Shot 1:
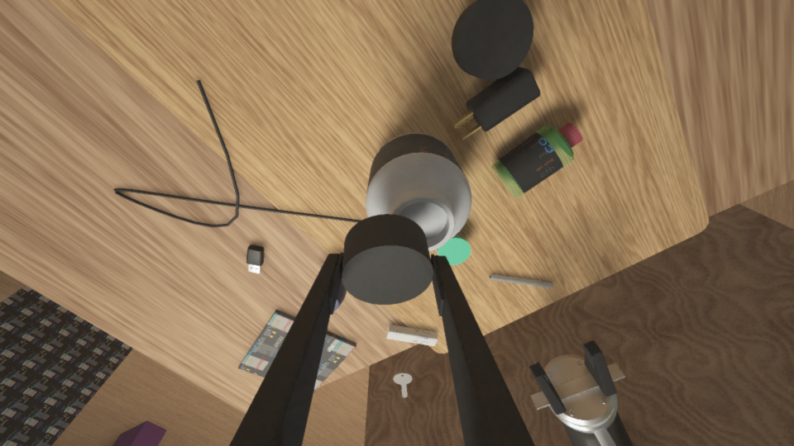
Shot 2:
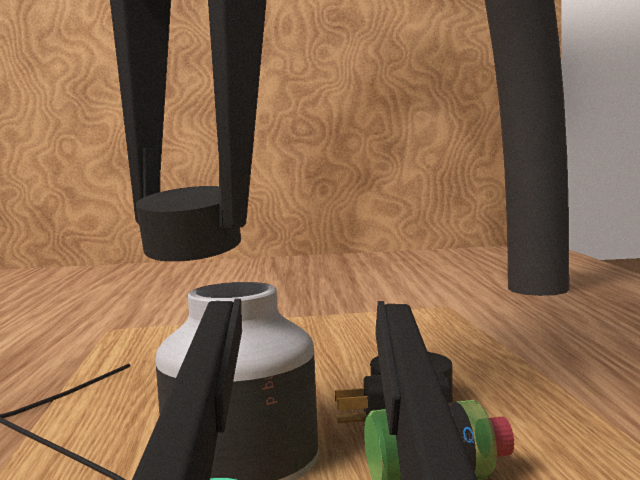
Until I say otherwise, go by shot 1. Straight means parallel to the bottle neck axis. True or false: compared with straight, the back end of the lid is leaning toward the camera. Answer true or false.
false
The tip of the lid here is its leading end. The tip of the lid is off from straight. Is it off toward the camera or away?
toward
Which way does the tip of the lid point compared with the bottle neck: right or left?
Left
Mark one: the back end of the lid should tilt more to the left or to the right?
left
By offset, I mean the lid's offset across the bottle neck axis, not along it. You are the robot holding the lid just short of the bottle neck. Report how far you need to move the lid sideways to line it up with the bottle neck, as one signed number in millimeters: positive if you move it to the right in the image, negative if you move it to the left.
+24.1 mm
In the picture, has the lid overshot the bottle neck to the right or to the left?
It has overshot to the left.
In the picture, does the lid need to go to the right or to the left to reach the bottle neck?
It needs to go to the right.
